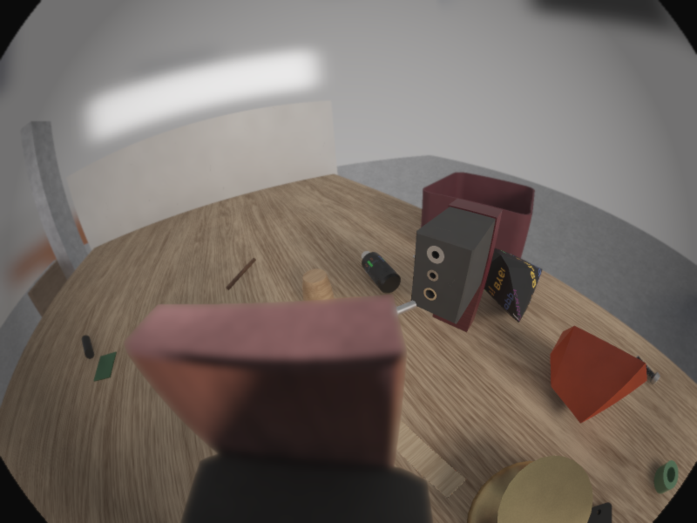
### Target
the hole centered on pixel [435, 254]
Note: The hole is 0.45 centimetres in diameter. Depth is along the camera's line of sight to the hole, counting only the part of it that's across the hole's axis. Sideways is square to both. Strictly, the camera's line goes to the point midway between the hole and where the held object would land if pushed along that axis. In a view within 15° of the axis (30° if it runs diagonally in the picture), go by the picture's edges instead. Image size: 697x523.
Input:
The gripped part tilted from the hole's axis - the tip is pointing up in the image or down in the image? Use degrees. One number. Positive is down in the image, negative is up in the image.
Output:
+20
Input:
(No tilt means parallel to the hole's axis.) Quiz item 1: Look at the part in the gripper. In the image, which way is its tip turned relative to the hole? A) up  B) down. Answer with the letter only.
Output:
B
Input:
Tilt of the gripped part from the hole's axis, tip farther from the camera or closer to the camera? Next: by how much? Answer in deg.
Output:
closer, 7°
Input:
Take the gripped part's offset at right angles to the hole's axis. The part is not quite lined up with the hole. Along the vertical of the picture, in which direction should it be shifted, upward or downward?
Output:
Upward
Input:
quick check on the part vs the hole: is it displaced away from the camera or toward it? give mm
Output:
away from the camera, 12.0 mm
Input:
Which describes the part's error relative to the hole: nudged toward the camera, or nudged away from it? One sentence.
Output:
It's nudged away from the camera.
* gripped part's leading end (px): (414, 304)
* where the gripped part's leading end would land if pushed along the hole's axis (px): (436, 280)
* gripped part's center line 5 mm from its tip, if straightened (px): (409, 309)
